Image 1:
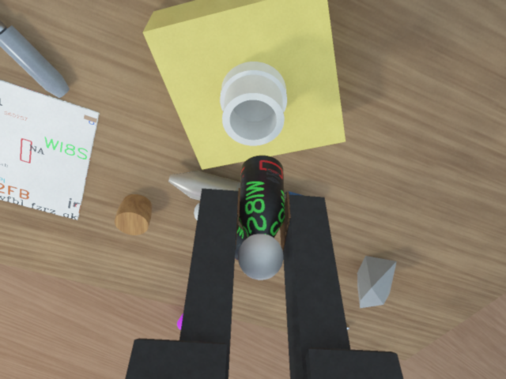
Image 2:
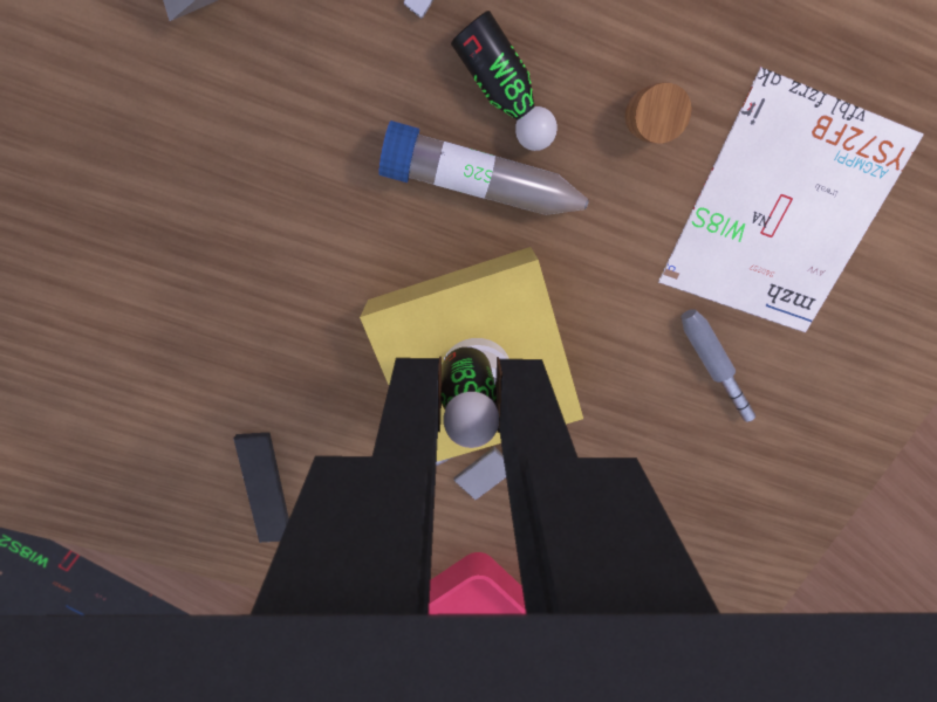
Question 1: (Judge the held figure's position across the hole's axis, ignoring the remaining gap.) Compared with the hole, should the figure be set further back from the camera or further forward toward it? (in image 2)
Further back
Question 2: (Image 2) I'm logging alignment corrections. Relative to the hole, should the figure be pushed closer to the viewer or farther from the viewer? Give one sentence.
It should be pushed farther from the viewer.
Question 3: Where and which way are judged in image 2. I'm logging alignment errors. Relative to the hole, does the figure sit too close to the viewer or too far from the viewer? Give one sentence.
It sits too close to the viewer.
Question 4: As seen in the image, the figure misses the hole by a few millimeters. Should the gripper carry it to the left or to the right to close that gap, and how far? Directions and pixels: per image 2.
To the right, 4.0 mm
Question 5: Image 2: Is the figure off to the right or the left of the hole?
It's off to the left.
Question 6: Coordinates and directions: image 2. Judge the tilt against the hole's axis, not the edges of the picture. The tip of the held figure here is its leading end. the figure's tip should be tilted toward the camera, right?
yes
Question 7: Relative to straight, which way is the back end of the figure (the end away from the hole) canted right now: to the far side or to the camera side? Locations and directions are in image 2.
Camera side
